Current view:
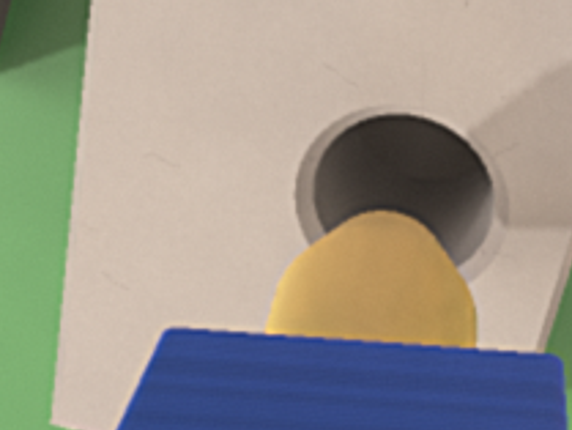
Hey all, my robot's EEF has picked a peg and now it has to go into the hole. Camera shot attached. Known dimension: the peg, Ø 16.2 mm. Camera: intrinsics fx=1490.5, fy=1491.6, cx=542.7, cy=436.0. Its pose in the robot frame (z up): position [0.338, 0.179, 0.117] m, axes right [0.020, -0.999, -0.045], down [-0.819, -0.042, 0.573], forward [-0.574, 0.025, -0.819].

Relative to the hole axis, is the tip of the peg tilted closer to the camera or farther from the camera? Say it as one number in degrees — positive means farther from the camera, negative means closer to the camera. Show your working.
Tip at [384, 267]
10 mm back along its center line: [374, 324]
If it were straight, that would be at [367, 328]
The difference has a component of 5.3 px closer to the camera
At about 10.74 px/mm, that's 5.3 / 10.74 = 0.5 mm
Its back end leans asin(0.5 / 10) = 3° that way, so its tip points farther from the camera
Final answer: 3
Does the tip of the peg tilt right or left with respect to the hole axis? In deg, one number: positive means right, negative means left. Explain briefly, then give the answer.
Tip at [384, 267]
10 mm back along its center line: [374, 324]
If it were straight, that would be at [367, 328]
The difference has a component of 5.9 px right
At about 12.76 px/mm, that's 5.9 / 12.76 = 0.5 mm
Its back end leans asin(0.5 / 10) = 3° that way, so its tip points left
Final answer: -3
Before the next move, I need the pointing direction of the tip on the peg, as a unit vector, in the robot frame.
[-0.04, 0.06, -1.00]
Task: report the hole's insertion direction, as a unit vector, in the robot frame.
[0.00, 0.00, -1.00]
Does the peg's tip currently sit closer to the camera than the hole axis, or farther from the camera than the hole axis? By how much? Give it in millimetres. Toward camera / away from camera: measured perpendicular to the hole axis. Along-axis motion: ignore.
0.1 mm farther
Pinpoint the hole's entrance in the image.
[402, 206]
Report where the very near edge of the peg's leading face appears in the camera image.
[399, 213]
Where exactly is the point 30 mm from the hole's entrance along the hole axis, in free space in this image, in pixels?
[352, 386]
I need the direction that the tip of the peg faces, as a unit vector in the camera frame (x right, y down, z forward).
[-0.01, -0.54, 0.84]
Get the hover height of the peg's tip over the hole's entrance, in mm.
11.4
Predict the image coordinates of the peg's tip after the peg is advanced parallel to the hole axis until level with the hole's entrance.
[401, 207]
